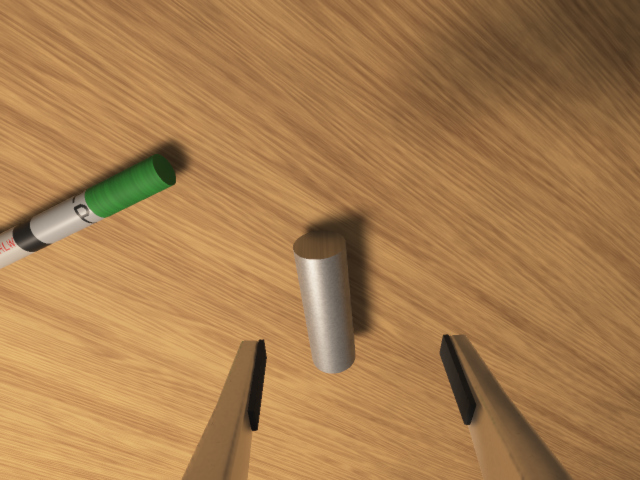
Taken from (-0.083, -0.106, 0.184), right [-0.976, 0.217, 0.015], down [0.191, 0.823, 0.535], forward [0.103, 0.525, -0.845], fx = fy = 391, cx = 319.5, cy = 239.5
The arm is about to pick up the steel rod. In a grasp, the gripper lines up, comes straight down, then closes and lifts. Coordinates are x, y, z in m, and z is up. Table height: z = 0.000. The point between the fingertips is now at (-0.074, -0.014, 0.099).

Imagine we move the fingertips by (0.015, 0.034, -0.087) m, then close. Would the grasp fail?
No
